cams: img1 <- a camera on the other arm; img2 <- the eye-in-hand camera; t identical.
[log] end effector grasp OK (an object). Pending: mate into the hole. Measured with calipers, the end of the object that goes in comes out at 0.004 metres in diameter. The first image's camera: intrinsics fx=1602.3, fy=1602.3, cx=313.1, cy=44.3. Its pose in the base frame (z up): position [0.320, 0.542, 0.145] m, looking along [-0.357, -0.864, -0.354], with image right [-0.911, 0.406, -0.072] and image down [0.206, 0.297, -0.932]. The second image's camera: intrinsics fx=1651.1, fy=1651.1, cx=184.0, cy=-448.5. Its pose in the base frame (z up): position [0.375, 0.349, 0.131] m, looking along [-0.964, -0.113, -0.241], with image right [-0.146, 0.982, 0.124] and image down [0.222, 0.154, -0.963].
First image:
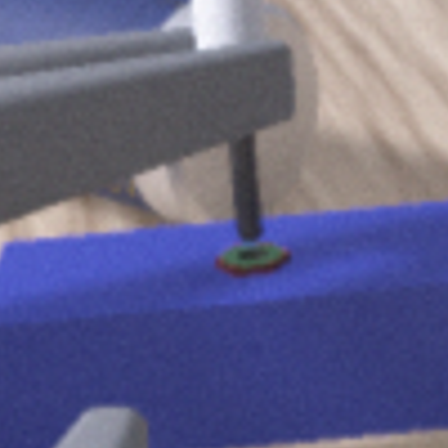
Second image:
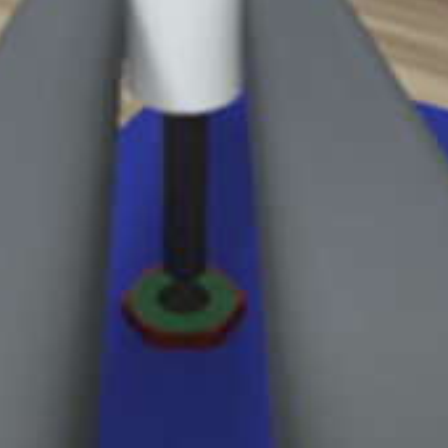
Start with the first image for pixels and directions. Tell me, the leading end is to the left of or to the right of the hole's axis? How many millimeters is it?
0 mm
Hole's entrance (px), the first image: (252, 254)
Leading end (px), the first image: (250, 238)
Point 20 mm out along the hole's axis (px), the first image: (240, 124)
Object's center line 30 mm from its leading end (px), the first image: (232, 40)
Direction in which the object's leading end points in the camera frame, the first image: [0.08, 0.97, 0.22]
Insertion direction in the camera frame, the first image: [0.08, 0.97, 0.22]
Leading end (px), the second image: (184, 273)
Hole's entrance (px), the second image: (183, 298)
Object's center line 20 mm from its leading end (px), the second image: (184, 60)
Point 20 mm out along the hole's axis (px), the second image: (183, 86)
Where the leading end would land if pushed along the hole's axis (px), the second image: (184, 298)
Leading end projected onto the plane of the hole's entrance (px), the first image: (252, 254)
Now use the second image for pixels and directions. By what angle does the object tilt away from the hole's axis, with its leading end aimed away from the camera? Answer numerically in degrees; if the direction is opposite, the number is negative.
0
